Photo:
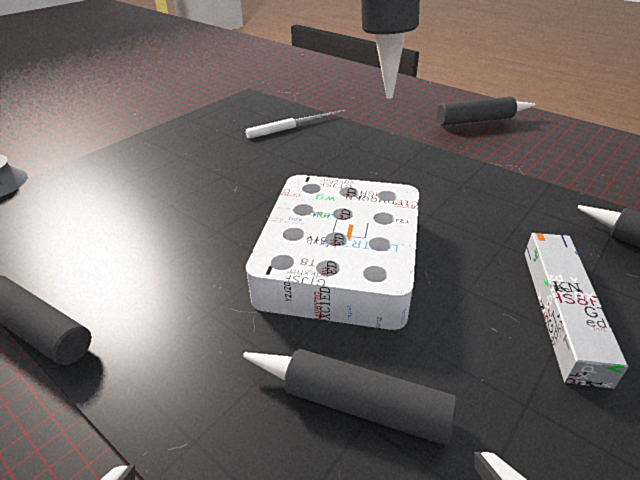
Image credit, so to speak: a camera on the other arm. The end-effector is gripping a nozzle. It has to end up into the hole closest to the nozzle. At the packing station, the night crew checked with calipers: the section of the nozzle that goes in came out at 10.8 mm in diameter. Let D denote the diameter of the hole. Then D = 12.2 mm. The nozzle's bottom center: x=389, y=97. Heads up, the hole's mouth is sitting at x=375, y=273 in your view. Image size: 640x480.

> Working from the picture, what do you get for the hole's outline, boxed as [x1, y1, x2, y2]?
[362, 265, 387, 282]
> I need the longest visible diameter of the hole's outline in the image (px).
25 px
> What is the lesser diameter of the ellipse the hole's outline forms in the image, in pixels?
17 px
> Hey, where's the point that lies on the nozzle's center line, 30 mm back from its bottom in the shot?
x=390, y=6
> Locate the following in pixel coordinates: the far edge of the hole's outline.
x=375, y=265
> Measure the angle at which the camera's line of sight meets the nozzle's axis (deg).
73°
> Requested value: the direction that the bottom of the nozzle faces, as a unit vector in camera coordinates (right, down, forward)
[0.08, 0.83, 0.55]
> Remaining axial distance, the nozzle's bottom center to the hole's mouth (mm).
87.5 mm
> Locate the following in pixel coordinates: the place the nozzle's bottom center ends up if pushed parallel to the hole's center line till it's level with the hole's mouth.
x=374, y=273
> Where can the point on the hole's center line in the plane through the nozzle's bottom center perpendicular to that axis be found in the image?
x=390, y=97
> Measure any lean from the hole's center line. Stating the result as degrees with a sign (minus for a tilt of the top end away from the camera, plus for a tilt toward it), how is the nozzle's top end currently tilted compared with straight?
-5°
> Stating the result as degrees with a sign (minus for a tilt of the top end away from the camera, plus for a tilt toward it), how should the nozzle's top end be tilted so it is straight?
+5°
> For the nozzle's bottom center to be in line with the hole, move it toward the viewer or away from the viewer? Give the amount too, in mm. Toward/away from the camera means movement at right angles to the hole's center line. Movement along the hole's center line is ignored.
toward, 0.3 mm
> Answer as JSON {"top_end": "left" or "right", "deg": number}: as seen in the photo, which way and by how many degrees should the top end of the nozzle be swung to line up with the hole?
{"top_end": "right", "deg": 5}
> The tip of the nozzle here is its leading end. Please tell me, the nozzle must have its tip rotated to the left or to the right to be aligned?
To the left.
